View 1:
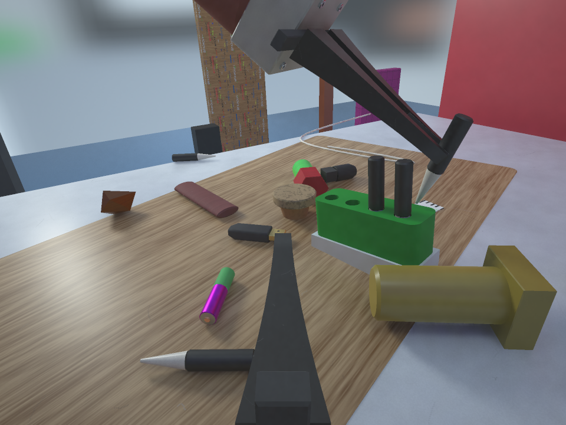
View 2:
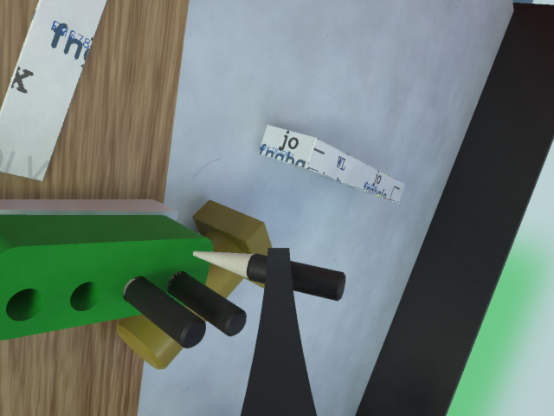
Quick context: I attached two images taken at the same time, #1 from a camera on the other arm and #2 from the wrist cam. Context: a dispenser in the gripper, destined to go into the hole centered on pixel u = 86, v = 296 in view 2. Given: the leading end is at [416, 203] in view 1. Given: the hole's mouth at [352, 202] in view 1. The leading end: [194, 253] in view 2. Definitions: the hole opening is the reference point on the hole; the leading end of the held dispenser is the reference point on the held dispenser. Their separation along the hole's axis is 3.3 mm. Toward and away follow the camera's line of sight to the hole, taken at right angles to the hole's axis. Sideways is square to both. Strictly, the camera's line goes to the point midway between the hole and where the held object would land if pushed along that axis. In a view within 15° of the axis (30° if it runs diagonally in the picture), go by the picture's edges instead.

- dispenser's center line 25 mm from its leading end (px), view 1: [434, 170]
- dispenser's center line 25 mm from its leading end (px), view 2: [252, 266]
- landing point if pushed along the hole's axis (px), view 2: [189, 250]
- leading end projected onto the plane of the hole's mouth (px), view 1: [416, 207]
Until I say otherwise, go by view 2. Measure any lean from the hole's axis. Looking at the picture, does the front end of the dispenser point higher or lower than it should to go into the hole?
lower
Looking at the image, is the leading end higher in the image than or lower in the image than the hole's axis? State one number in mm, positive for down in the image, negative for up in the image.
-34
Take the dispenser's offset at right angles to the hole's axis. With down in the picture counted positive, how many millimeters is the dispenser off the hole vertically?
-34 mm
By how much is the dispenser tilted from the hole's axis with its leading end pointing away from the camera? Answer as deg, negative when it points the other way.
-15
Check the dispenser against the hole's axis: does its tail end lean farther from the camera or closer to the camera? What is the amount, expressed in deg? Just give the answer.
15° farther
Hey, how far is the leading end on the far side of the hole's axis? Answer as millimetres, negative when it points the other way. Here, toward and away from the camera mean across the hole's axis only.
+25
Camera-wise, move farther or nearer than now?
Nearer
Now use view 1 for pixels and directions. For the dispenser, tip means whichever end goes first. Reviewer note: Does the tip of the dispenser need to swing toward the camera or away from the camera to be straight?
The tip needs to swing 6° toward the camera.
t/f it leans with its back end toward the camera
true
